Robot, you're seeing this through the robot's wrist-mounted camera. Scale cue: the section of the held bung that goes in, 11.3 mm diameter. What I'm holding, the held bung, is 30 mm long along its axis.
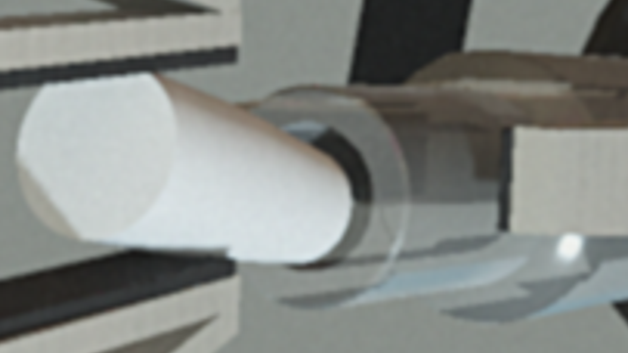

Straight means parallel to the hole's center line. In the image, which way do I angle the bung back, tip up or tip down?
Tip up
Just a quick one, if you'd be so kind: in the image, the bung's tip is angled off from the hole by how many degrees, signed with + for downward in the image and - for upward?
+9°
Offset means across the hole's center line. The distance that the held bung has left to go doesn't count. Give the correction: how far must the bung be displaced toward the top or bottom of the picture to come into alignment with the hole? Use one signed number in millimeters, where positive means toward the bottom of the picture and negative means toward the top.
-1 mm
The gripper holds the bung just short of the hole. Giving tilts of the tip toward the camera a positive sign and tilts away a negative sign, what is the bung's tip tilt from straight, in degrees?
-3°
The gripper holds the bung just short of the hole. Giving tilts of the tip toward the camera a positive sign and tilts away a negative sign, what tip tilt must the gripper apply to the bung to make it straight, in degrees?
+3°
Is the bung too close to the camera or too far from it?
Too close
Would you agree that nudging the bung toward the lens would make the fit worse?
Yes
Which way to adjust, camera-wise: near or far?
Far.
